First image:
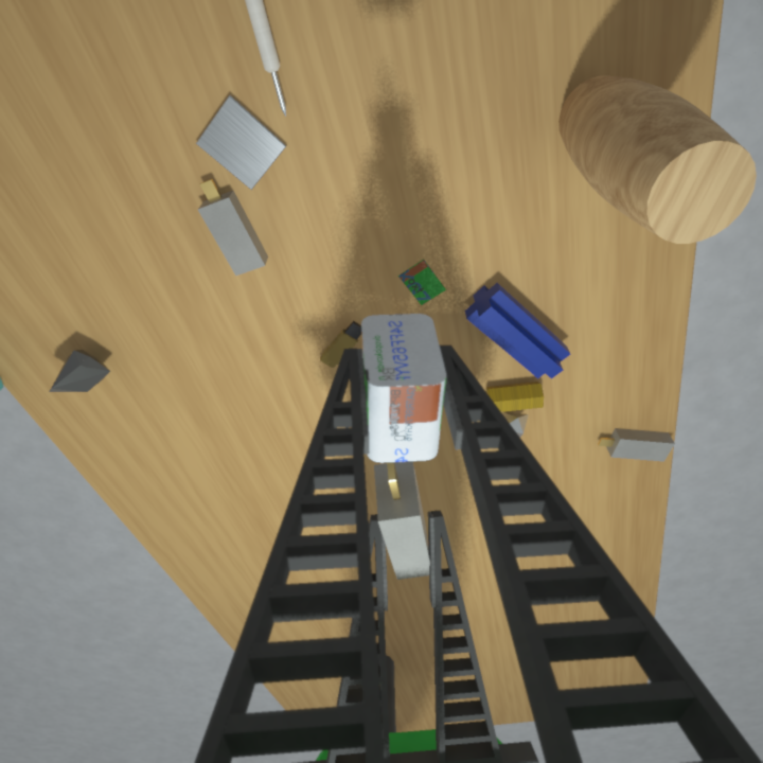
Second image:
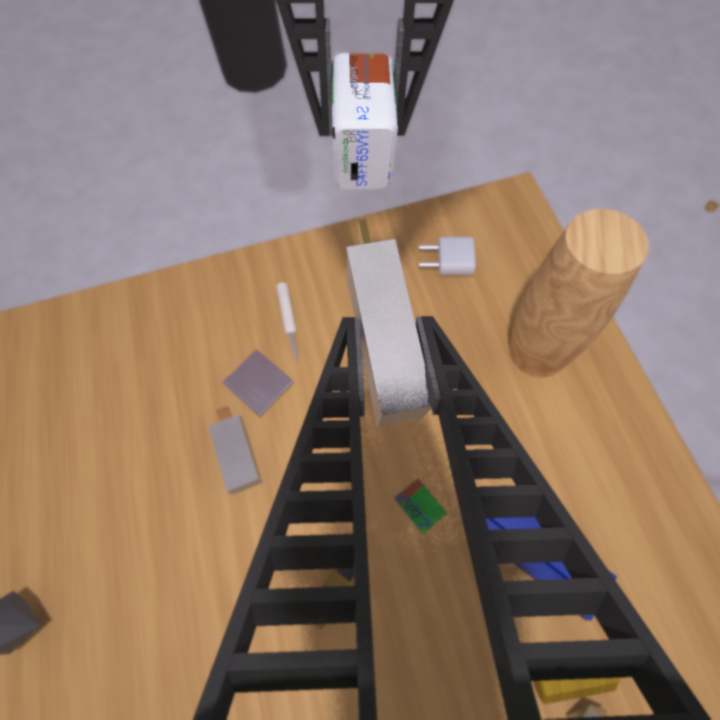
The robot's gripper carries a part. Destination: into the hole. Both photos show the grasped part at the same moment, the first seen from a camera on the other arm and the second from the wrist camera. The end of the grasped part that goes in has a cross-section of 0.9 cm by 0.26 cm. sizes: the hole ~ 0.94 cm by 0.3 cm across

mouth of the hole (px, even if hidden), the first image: (386, 414)
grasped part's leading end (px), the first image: (391, 470)
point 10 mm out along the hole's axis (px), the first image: (386, 434)
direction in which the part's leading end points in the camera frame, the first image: [-0.15, -0.66, -0.74]
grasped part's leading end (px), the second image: (361, 225)
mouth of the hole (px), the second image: (354, 171)
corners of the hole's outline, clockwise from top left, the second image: (350, 162), (358, 162), (358, 180), (350, 180)
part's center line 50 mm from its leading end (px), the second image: (391, 363)
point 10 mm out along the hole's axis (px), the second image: (355, 194)
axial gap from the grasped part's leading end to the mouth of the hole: 25.6 mm
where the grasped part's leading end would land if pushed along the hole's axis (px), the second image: (359, 166)
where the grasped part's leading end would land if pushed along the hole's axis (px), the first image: (392, 420)

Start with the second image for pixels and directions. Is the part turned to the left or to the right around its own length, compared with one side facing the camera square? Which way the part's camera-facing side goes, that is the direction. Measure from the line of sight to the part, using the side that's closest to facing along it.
right

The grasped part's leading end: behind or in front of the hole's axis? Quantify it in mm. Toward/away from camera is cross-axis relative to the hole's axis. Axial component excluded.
in front, 2.9 mm

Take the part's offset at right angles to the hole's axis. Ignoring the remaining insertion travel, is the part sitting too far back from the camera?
No.

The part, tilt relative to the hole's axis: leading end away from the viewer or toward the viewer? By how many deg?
toward, 7 degrees

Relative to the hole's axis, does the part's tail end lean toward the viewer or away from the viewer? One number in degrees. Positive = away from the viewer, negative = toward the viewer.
7

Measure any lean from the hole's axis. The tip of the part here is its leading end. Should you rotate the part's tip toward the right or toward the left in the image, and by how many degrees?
Toward the right, 9°

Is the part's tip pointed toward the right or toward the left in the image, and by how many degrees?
Toward the left, 9°

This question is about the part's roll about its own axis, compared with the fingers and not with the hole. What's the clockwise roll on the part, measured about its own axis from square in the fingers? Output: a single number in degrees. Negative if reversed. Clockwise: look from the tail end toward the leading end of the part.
0
